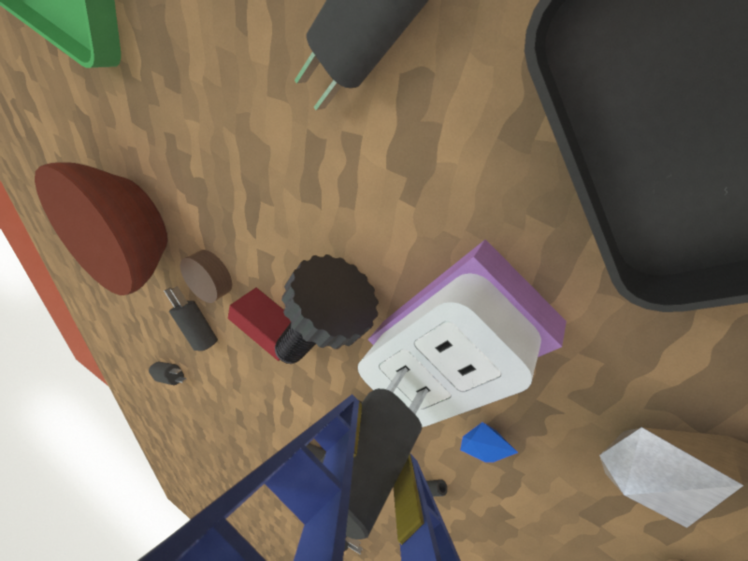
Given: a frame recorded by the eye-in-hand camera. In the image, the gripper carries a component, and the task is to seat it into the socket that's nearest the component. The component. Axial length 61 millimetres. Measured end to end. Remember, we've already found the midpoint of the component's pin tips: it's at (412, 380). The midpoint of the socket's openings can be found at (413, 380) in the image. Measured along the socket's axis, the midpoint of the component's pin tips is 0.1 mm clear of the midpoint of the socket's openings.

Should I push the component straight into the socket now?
Yes. It's lined up and straight, so slide it straight in.
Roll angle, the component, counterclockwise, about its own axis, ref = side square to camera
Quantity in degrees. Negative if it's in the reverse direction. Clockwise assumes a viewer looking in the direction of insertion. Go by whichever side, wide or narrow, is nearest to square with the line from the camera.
-20
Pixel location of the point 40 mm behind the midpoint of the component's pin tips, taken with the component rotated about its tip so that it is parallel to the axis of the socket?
(366, 457)
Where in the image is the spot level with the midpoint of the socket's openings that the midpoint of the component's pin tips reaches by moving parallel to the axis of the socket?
(413, 380)
